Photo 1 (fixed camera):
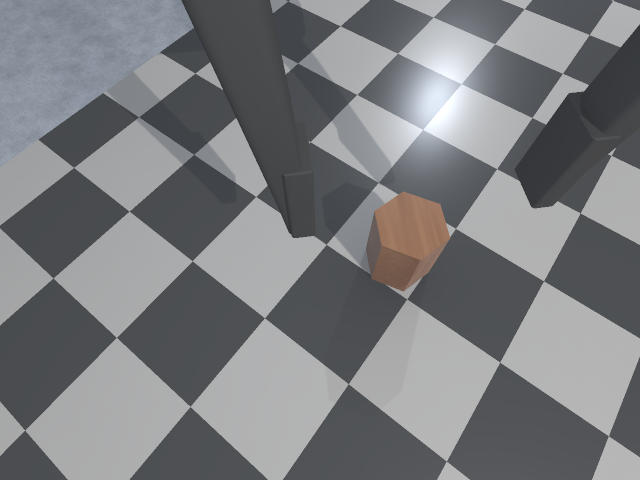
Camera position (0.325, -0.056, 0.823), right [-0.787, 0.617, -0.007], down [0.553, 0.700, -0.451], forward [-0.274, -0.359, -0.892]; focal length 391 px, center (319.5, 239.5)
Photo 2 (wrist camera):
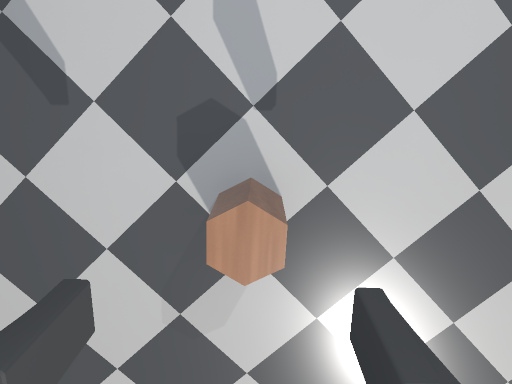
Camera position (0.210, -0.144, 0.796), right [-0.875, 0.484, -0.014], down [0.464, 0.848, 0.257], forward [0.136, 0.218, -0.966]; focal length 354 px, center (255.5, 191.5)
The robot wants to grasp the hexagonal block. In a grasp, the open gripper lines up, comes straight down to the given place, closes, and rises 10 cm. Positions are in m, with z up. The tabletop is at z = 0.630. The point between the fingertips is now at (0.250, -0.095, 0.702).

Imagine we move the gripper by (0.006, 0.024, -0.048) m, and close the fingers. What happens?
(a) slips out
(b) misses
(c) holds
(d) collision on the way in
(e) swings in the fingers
b

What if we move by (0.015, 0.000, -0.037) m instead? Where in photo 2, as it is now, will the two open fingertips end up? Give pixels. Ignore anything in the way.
(105, 269) and (295, 275)

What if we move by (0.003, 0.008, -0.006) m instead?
(107, 319) and (348, 326)
